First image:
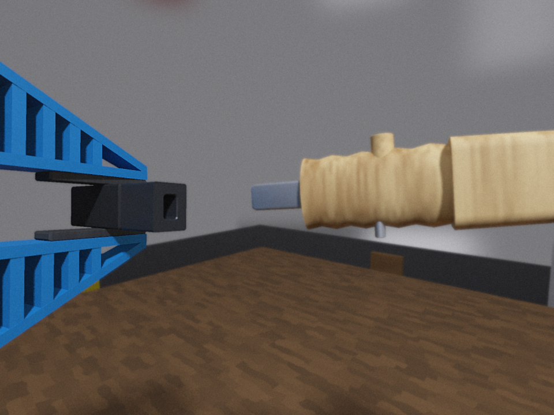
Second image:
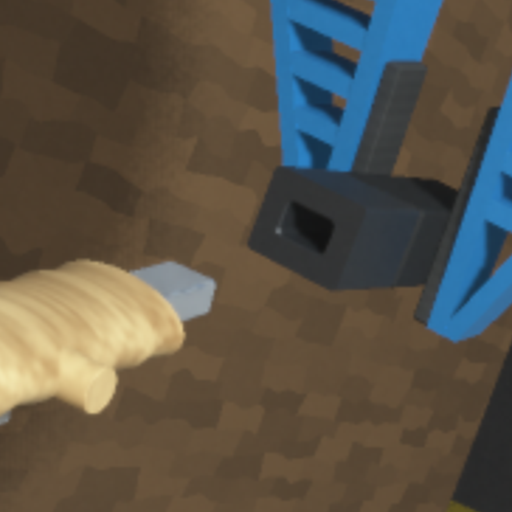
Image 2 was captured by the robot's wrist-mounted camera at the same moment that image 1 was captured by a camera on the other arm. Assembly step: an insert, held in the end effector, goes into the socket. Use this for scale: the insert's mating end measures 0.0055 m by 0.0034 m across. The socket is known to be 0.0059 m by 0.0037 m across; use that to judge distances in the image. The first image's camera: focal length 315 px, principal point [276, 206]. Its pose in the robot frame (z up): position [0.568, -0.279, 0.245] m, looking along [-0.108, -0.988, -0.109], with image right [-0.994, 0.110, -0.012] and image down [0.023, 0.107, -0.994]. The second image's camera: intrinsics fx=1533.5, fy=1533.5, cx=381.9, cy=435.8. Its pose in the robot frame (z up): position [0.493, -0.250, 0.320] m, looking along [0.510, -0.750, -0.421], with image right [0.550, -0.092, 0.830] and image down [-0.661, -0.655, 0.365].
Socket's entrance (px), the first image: [170, 207]
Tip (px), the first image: [254, 197]
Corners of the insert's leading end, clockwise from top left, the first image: [250, 186], [257, 187], [258, 208], [252, 208]
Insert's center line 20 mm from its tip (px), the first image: [347, 191]
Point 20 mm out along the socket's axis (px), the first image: [234, 207]
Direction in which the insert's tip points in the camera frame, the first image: [-0.90, 0.05, 0.43]
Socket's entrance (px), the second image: [305, 228]
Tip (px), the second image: [192, 285]
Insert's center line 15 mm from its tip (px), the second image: [94, 315]
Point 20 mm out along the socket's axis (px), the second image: [200, 226]
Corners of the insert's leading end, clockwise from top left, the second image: [175, 262], [216, 281], [209, 309], [169, 290]
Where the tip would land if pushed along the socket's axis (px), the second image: [305, 280]
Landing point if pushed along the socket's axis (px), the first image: [187, 198]
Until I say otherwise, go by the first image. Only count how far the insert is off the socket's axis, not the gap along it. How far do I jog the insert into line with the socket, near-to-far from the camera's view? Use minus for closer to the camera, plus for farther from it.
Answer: -5.1 mm
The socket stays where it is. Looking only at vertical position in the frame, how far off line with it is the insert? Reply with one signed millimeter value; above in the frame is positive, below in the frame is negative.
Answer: +2.1 mm
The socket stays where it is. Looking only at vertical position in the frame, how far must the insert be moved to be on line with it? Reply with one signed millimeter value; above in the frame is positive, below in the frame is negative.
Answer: -2.1 mm
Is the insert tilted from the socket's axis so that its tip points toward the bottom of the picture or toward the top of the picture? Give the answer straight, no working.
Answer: Down
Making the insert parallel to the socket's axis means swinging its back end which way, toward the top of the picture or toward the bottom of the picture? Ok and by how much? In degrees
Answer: 3° down
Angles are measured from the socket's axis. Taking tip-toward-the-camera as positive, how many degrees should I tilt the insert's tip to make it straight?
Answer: -8 degrees
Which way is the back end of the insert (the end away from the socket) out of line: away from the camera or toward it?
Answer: Away from the camera
